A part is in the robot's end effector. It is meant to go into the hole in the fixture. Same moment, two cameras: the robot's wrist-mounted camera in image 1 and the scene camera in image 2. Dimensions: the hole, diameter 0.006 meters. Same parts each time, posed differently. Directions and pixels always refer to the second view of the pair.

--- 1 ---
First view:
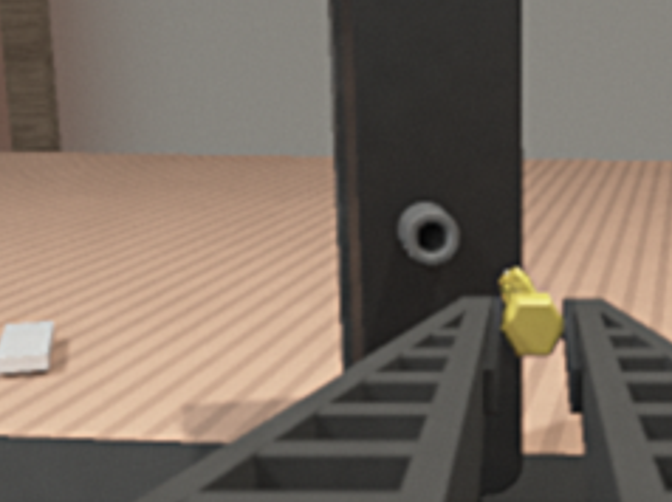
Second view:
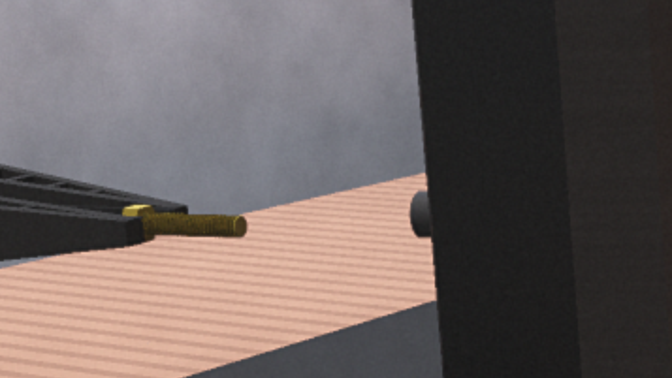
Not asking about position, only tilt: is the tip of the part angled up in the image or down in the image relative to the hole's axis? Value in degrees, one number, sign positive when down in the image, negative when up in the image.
2
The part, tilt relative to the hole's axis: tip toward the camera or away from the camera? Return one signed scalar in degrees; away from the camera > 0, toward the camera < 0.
-7
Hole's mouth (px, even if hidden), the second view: x=418, y=214

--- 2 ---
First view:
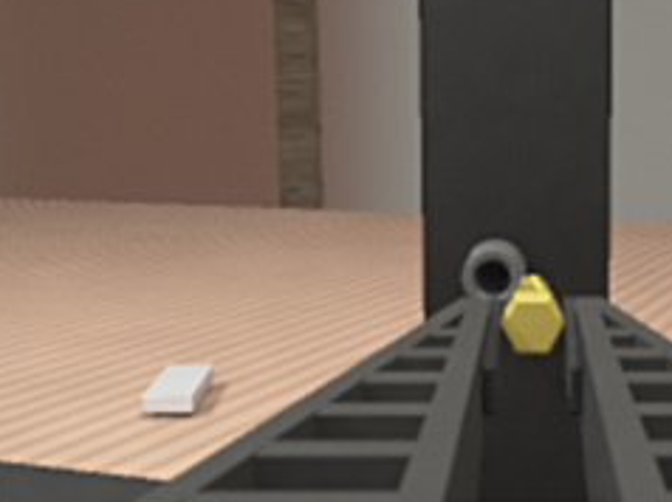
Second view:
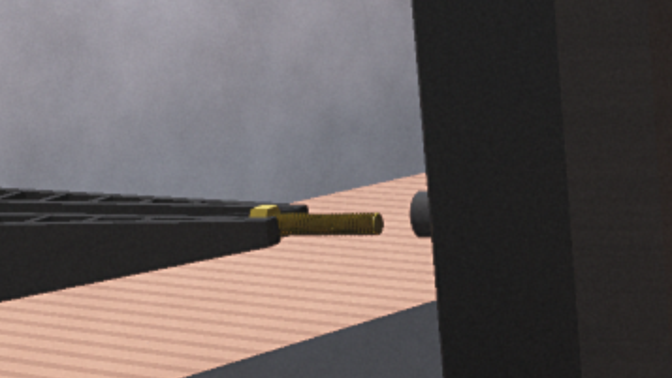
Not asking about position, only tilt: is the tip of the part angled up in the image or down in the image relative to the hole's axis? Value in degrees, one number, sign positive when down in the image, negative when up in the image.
0
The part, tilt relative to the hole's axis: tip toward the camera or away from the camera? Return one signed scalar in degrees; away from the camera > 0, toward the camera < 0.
0
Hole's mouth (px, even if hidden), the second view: x=418, y=214
